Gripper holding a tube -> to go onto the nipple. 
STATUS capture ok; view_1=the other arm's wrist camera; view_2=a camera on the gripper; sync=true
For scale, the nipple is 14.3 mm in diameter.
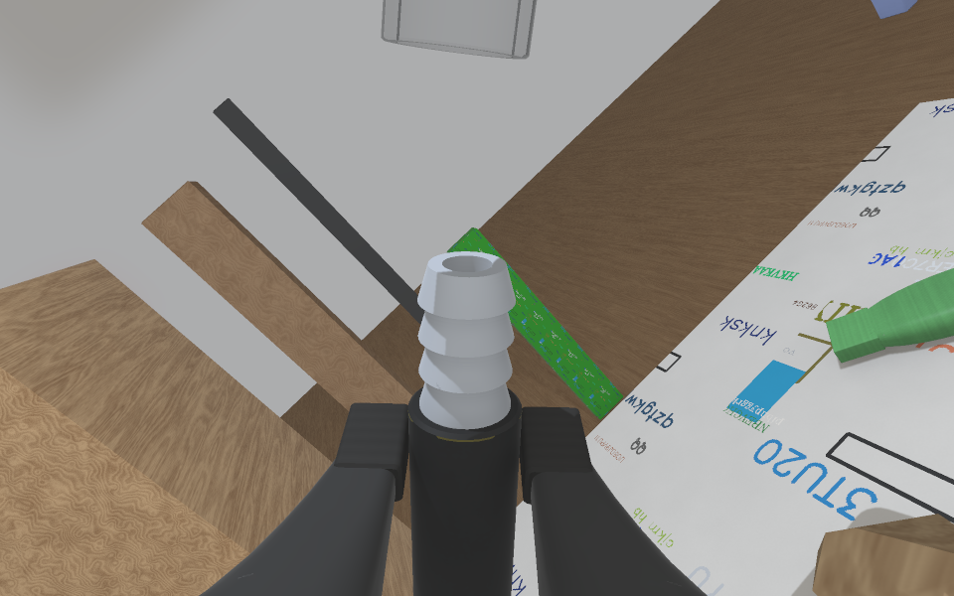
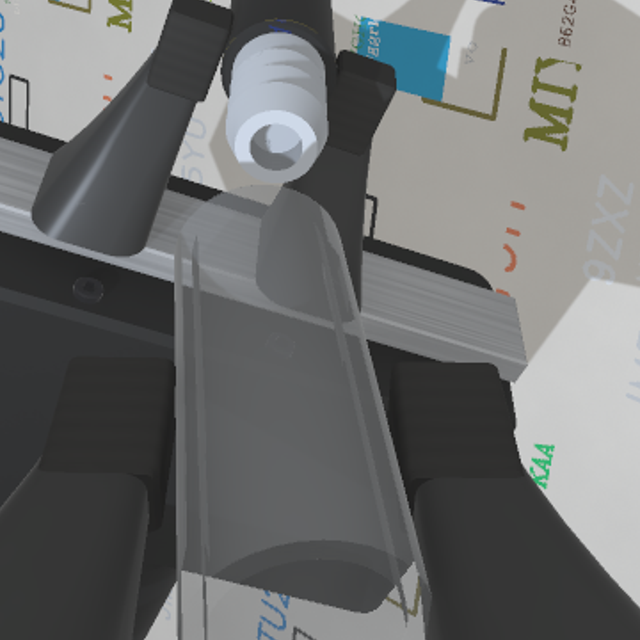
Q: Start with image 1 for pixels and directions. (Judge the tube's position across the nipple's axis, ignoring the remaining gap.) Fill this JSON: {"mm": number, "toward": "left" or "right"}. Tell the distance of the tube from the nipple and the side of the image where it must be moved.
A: {"mm": 2, "toward": "right"}
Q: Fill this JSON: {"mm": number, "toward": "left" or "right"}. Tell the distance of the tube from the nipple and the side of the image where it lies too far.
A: {"mm": 2, "toward": "left"}
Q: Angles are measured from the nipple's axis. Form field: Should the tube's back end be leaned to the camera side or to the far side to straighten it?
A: The back end should be leaned 2° to the camera side.
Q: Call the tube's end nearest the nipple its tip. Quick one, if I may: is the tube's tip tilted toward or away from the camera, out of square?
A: Toward
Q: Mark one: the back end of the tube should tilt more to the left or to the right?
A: left
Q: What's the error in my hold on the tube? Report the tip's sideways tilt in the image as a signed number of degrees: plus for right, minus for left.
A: -6°
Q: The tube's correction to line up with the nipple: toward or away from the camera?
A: Toward
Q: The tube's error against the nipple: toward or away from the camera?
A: Away
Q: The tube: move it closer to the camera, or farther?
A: Closer
